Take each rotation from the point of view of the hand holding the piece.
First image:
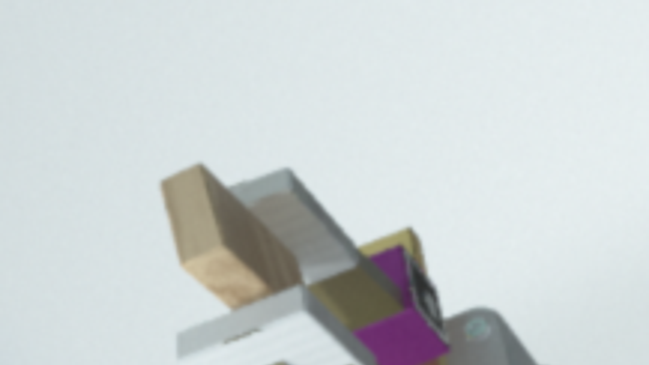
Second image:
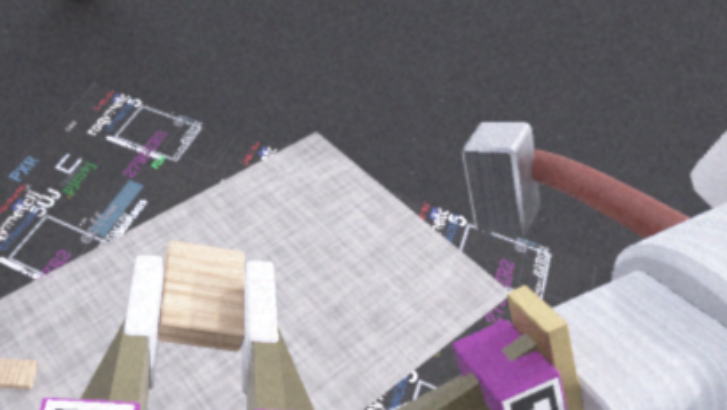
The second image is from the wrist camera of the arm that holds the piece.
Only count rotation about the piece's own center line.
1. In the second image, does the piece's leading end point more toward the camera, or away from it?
Away
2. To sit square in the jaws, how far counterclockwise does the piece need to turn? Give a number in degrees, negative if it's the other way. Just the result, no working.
8
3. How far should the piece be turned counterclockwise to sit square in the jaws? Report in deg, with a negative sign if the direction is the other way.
8
